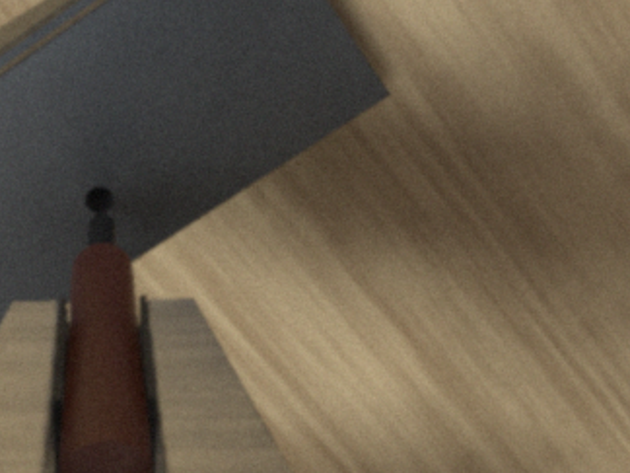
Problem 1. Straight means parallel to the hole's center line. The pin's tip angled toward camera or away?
away
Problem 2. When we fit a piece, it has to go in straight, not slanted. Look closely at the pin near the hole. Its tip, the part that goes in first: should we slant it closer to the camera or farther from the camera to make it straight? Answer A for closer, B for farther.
A
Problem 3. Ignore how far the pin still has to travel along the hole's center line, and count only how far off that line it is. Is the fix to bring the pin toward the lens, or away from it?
Toward the lens, 1 mm.
